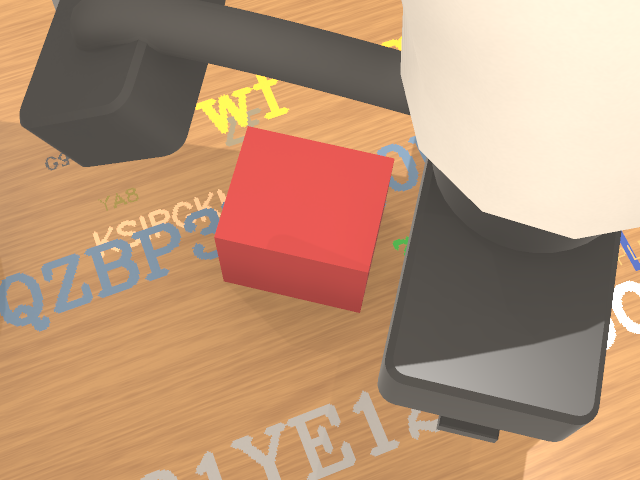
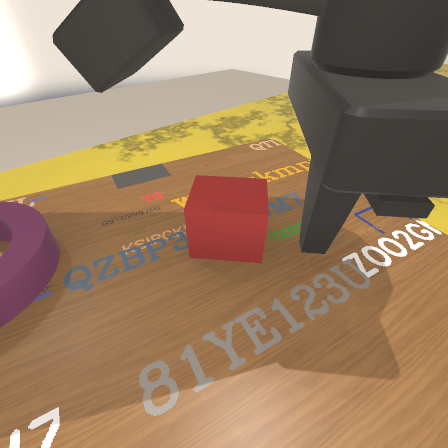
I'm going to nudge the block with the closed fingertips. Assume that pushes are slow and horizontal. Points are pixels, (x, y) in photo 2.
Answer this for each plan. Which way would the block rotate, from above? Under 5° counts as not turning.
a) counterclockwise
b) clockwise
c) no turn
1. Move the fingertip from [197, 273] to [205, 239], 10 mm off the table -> b
